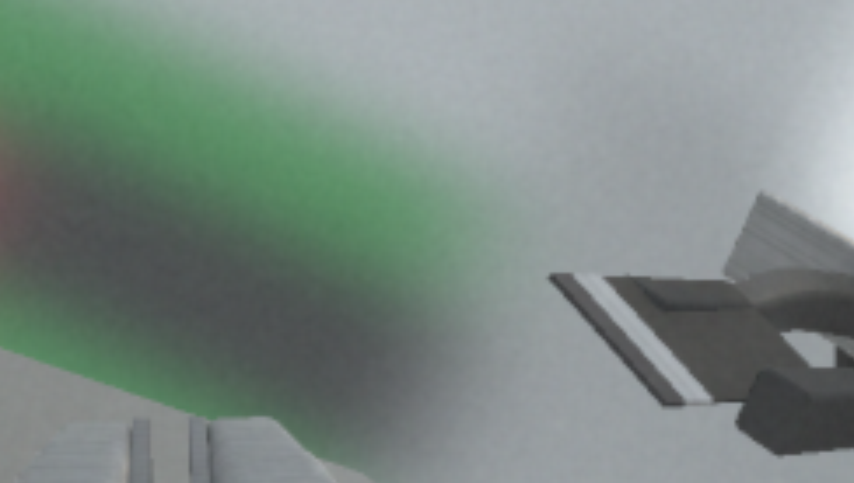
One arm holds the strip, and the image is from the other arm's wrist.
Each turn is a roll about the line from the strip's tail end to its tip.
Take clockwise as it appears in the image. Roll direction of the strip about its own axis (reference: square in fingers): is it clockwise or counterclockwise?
clockwise

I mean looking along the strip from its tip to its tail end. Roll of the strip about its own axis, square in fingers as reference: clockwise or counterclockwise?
clockwise
